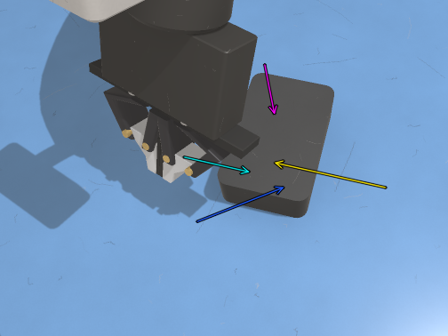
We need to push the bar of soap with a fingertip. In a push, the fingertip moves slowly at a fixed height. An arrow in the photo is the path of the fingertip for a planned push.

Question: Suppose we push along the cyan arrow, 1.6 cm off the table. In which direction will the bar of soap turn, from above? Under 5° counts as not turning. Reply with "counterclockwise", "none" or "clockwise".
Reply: counterclockwise

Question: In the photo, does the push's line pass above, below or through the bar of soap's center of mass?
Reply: Below it

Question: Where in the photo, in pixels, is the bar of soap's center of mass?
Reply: (278, 142)

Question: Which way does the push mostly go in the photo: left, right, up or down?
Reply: right

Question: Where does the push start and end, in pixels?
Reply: From (184, 157) to (248, 171)
